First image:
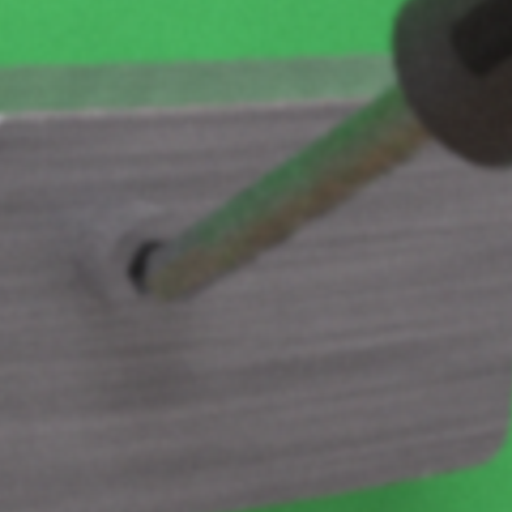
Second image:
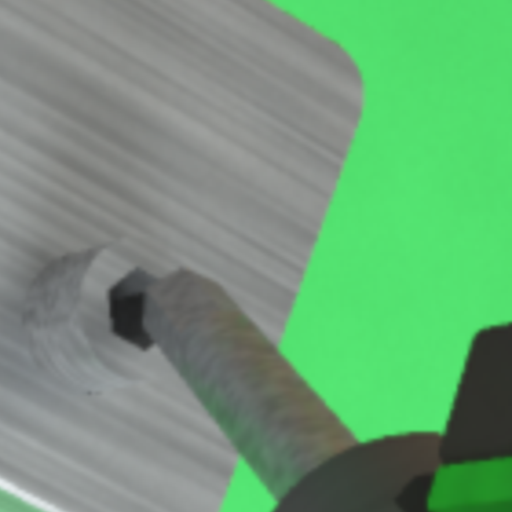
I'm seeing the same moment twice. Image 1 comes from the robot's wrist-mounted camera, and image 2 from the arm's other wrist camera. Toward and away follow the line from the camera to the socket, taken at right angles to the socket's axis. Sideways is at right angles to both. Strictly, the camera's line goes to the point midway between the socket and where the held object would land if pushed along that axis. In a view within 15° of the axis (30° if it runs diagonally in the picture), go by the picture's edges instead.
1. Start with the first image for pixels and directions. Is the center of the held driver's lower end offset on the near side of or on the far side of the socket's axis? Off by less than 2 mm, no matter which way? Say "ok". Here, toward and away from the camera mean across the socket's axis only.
ok
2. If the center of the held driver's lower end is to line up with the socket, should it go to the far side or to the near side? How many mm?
far side, 0.5 mm
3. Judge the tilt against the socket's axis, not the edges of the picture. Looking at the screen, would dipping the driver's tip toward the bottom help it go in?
No
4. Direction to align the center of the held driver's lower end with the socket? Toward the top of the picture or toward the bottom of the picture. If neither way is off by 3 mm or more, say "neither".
neither
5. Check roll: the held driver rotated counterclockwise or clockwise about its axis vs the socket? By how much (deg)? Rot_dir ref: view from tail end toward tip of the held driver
counterclockwise, 3°
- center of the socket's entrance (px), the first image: (154,267)
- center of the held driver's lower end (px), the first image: (166,278)
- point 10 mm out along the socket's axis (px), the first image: (206,295)
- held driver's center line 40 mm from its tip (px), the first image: (435,100)
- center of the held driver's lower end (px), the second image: (178,303)
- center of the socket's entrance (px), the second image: (141,309)
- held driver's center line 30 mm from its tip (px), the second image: (310,463)
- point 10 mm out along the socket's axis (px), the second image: (232,285)
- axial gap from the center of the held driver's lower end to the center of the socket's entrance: 3.5 mm
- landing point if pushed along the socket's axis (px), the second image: (147,311)
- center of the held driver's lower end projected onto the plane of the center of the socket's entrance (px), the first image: (149,269)
